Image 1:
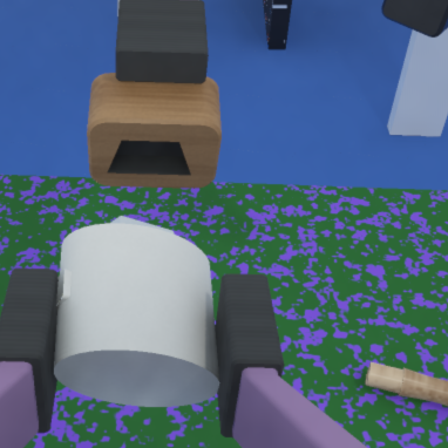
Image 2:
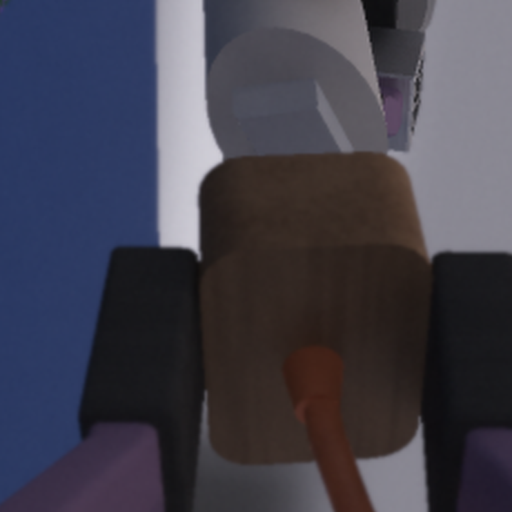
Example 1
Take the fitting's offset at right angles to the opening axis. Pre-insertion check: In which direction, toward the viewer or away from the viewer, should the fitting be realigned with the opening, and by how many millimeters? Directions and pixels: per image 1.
Away from the viewer, 2.0 mm

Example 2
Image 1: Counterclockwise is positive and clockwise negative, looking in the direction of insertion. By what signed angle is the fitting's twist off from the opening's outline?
-25°

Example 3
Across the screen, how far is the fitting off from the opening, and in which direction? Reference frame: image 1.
2.4 mm to the left

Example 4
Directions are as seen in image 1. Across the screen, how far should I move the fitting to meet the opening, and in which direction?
2.4 mm to the right

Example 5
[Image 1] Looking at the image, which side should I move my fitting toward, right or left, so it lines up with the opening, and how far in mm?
Right, 2.4 mm

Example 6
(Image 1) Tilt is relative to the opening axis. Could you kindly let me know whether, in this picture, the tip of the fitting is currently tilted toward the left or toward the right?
The tip is tilted toward the left.

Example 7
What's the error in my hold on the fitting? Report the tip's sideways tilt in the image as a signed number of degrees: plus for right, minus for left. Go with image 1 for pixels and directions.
-2°

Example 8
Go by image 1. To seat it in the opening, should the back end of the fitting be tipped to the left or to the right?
left
